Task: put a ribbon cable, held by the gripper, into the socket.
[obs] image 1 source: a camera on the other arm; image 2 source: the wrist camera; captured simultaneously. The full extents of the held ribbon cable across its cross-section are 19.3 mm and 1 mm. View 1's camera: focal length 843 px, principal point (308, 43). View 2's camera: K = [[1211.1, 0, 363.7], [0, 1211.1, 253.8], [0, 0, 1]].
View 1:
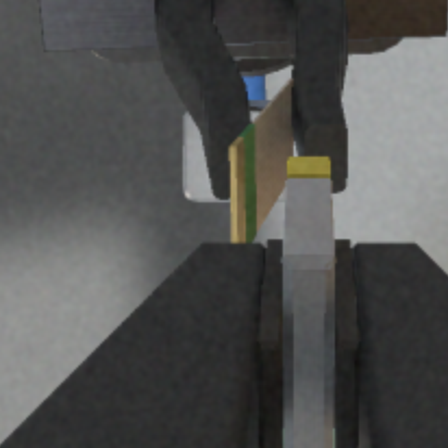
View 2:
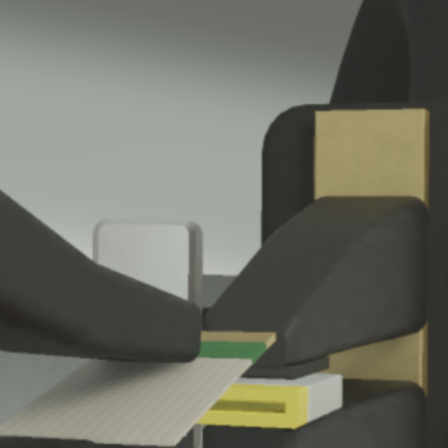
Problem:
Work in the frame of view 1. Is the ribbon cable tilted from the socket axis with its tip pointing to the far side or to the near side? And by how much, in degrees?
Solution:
near side, 1°
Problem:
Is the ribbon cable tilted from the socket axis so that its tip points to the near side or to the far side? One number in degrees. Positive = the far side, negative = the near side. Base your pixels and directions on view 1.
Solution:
-1
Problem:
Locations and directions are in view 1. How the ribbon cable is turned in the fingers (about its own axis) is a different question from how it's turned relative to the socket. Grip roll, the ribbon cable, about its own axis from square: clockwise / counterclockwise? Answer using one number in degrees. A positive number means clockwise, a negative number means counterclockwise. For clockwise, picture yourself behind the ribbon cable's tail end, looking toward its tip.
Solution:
-1
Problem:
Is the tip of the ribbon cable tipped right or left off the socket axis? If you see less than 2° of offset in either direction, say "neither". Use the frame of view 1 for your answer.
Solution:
left
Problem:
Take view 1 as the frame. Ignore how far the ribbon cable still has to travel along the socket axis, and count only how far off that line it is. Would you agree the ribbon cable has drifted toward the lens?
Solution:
No
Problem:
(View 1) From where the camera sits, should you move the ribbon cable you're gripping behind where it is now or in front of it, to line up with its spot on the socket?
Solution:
In front
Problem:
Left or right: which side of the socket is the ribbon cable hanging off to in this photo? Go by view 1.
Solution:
left
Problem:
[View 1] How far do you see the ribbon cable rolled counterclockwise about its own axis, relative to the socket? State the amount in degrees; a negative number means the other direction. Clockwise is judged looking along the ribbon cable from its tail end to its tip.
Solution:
0
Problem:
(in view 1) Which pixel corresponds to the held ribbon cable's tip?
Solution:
(234, 207)
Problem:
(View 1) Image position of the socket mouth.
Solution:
(308, 240)
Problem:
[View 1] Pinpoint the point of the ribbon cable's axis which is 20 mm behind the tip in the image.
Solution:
(269, 157)
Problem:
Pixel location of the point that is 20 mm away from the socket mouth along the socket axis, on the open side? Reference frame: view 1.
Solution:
(308, 172)
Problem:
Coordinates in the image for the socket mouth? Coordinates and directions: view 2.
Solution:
(217, 405)
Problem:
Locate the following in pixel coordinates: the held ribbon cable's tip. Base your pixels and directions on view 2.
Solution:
(201, 334)
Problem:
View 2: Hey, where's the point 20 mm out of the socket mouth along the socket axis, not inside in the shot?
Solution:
(158, 425)
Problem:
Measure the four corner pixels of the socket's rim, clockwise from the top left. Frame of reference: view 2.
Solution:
(152, 398), (284, 403), (284, 413), (152, 407)
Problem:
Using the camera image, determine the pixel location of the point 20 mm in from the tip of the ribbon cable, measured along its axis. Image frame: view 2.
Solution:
(140, 387)
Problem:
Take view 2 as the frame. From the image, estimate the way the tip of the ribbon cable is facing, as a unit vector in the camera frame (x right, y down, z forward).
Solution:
[0.21, -0.23, 0.95]
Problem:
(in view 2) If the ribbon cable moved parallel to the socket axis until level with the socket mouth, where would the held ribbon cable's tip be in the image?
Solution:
(248, 326)
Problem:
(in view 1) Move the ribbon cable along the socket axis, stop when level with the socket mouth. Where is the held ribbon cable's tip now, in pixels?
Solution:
(222, 272)
